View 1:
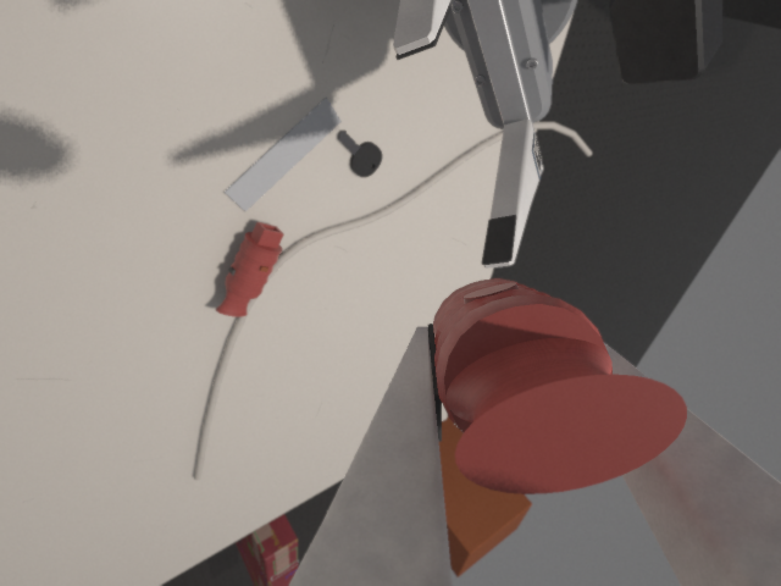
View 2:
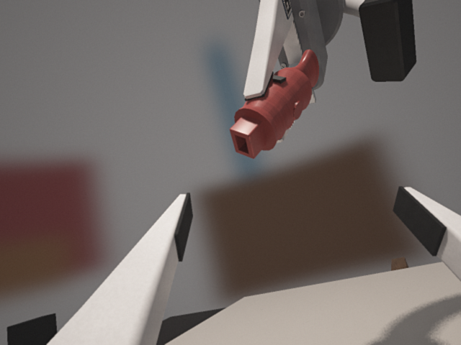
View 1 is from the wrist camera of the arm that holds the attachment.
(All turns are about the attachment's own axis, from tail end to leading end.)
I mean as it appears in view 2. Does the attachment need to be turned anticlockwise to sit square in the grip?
yes
